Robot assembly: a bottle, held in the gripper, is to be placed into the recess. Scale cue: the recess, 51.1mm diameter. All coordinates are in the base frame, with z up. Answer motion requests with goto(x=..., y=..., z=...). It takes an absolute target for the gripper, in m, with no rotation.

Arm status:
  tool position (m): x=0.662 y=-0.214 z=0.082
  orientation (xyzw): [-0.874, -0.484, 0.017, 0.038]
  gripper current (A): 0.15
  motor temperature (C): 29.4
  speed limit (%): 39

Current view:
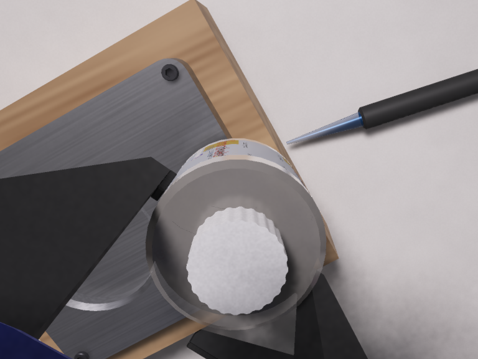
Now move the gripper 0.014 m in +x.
goto(x=0.676, y=-0.214, z=0.082)

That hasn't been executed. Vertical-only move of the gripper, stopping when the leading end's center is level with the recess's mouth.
goto(x=0.662, y=-0.214, z=0.076)

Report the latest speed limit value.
39%
